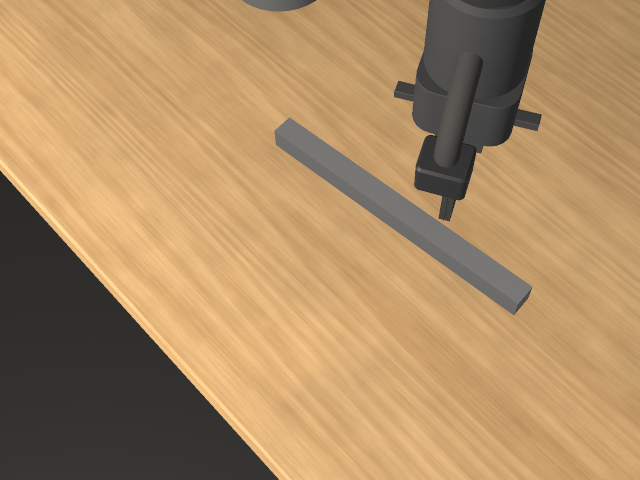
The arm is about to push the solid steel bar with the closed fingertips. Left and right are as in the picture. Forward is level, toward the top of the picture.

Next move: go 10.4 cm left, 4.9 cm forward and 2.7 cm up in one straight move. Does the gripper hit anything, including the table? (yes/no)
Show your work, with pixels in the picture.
Path of the gripper's tip: (447, 207) to (300, 131)
Height above the table: 1.0 cm to 3.7 cm
After 1.9 cm, a finger hits the solid steel bar at (414, 204).
Answer: yes
